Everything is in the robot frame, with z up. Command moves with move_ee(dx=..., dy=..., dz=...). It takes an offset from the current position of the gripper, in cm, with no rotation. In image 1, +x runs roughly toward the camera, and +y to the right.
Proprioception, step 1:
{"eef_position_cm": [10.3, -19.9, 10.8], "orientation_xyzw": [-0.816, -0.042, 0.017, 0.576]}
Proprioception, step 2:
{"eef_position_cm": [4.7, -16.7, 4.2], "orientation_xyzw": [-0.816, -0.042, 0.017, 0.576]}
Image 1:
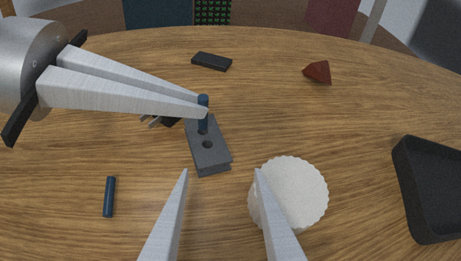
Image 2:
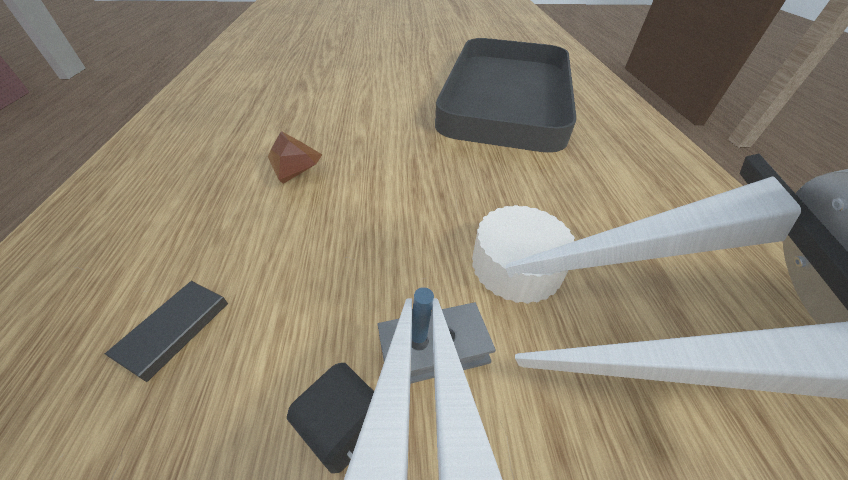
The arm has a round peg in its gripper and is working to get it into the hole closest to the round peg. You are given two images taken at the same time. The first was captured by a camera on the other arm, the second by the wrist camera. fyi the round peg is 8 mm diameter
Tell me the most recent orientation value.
[-0.816, -0.042, 0.017, 0.576]

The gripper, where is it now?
[4.7, -16.7, 4.2]

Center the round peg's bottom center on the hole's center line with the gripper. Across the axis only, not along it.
move_ee(dx=0.0, dy=0.0, dz=0.0)

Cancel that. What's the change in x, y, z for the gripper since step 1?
[-5.6, 3.2, -6.6]
